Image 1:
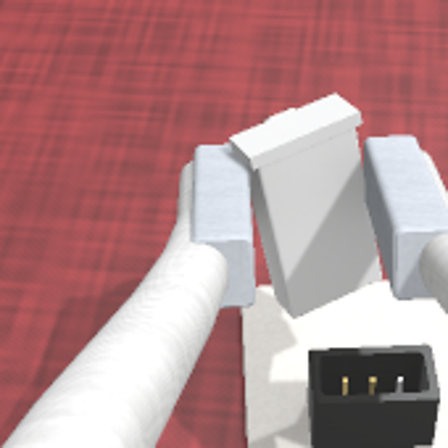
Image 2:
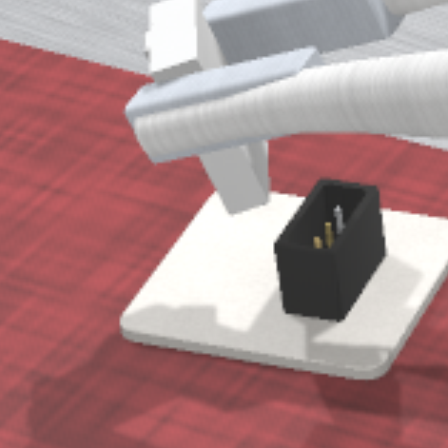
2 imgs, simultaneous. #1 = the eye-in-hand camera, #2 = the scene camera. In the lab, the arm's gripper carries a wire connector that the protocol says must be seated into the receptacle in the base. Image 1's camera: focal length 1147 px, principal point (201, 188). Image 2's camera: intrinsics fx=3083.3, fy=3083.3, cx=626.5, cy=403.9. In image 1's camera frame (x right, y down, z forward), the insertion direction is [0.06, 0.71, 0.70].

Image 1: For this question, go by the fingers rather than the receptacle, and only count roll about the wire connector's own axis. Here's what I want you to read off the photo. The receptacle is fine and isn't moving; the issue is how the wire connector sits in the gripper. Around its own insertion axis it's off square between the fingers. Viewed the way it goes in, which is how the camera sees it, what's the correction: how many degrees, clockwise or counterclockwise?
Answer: 23 degrees clockwise

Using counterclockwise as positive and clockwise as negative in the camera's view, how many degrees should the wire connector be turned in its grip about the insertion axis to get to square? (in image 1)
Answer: -23°

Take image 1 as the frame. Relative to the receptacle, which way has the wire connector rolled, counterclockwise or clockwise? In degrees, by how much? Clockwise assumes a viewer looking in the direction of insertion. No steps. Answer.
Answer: counterclockwise, 24 degrees

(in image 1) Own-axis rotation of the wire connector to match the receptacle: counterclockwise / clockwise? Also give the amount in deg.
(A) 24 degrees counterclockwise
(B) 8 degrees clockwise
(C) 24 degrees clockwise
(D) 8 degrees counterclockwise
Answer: C

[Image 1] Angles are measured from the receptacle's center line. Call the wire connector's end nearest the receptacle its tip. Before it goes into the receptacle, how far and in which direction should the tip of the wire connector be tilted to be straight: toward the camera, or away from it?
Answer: 10° away from the camera

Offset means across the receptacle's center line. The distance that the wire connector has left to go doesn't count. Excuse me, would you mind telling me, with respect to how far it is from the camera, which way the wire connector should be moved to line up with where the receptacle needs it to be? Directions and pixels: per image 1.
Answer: Nearer the camera

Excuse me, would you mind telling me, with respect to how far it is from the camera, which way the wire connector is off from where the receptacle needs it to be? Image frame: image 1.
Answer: Too far from the camera
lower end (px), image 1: (329, 288)
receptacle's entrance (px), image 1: (373, 373)
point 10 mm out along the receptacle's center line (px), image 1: (376, 332)
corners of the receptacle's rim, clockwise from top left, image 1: (317, 356), (423, 351), (430, 391), (321, 396)
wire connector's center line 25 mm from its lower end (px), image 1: (299, 151)
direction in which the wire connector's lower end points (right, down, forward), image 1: [0.22, 0.82, 0.52]
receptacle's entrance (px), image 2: (326, 215)
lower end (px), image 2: (248, 178)
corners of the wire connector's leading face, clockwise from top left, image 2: (227, 154), (268, 141), (270, 204), (229, 217)
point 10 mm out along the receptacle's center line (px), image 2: (319, 162)
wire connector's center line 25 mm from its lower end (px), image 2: (185, 54)
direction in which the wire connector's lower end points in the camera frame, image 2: [0.29, 0.68, 0.67]
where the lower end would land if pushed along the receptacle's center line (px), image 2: (256, 229)
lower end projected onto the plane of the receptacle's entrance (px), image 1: (327, 328)
